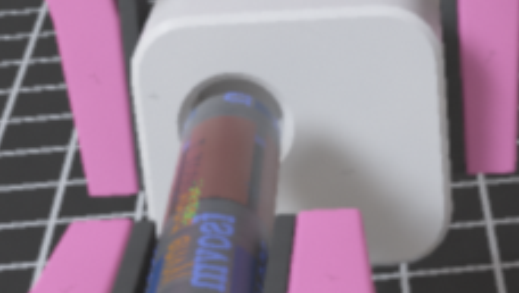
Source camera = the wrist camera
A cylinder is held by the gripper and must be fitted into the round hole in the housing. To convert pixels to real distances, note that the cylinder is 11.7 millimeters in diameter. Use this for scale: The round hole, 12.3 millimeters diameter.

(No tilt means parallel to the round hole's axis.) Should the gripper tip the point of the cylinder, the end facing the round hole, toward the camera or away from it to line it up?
Toward the camera

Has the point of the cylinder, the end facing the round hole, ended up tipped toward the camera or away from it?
Away from it

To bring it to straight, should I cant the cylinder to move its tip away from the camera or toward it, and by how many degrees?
Tip toward the camera, 1.6°

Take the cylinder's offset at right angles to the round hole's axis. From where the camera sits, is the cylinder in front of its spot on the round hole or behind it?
in front

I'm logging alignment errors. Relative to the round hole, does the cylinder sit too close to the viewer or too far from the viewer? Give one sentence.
It sits too close to the viewer.
